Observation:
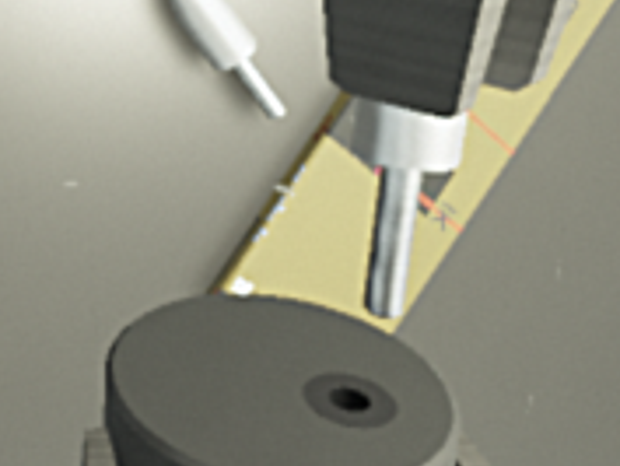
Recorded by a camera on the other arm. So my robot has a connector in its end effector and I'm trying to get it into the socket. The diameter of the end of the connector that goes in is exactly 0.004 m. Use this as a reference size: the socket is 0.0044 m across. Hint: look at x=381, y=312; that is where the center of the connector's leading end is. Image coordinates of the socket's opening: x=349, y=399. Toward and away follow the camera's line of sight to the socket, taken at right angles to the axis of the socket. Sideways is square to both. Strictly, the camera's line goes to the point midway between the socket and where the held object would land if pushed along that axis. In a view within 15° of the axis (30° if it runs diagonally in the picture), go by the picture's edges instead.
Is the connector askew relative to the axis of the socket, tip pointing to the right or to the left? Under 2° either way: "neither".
neither
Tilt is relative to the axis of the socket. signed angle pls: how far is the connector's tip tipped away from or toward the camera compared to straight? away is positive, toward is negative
-5°
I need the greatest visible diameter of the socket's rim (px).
44
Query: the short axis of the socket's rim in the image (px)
23
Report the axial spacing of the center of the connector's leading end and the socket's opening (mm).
11
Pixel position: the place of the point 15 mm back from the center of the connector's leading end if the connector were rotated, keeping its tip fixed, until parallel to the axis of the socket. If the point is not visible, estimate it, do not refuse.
x=398, y=185
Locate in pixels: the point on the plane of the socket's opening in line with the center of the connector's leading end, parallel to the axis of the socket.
x=369, y=401
